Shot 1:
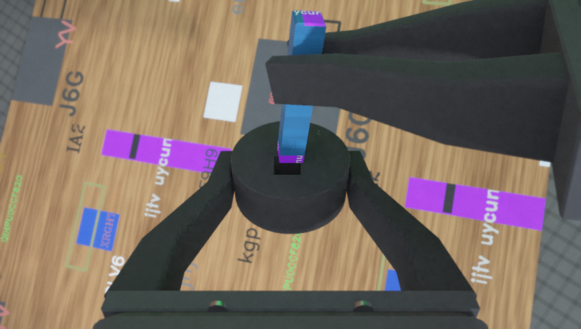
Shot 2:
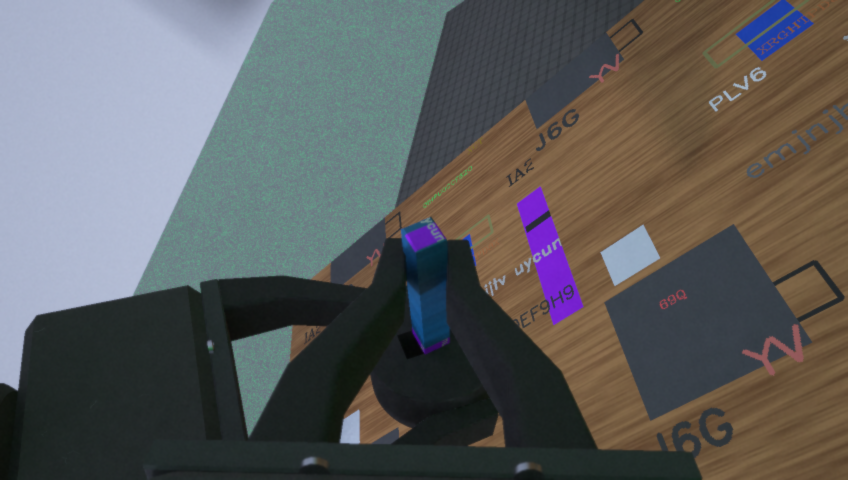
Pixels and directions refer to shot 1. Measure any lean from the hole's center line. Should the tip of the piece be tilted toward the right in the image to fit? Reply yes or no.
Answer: yes
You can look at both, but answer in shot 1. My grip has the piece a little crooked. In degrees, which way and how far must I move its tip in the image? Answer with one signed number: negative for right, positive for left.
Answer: -5.9°
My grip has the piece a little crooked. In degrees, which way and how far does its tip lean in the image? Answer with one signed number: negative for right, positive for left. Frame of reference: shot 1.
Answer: 5.9°
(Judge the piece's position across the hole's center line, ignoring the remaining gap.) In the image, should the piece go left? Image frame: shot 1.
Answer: Yes
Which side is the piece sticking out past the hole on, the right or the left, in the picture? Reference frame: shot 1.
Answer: right
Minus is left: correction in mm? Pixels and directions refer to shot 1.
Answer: -0.9 mm
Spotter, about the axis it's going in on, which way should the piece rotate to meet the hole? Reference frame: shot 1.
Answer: Clockwise
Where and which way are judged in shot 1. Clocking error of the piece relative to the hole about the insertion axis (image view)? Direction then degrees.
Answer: CCW 6.4 deg
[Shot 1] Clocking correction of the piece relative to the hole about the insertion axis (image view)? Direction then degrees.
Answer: CW 6.4 deg
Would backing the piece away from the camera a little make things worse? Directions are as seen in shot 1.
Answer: Yes
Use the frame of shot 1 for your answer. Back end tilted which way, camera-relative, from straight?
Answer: Toward the camera.
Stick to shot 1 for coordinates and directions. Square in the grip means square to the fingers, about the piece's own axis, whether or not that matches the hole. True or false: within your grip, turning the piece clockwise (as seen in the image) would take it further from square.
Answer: False
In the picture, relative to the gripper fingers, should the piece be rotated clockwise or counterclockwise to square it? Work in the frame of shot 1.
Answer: It should be rotated clockwise.
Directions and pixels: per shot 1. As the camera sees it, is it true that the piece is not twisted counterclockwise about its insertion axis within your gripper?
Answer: No
